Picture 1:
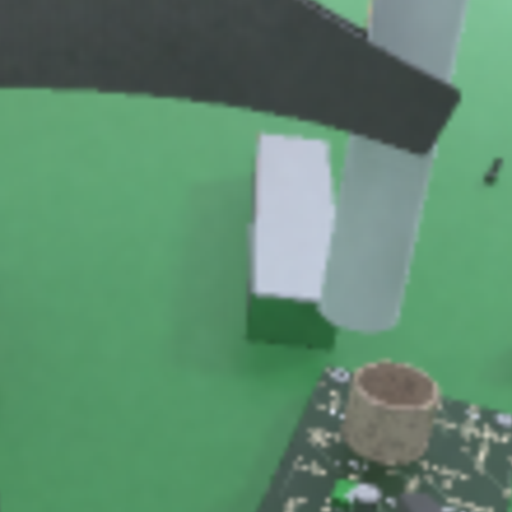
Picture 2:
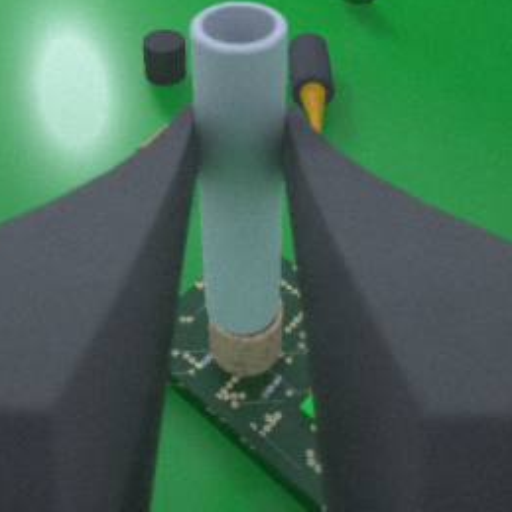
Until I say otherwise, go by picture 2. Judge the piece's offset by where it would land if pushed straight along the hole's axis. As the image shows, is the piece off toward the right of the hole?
No
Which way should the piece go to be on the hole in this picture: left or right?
right
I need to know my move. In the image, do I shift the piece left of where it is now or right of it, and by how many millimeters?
Right of it, 1 mm
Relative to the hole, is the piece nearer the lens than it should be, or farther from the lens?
Nearer
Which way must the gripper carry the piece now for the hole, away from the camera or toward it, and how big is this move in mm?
Away from the camera, 15 mm.
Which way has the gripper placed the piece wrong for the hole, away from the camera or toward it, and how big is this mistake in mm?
Toward the camera, 15 mm.
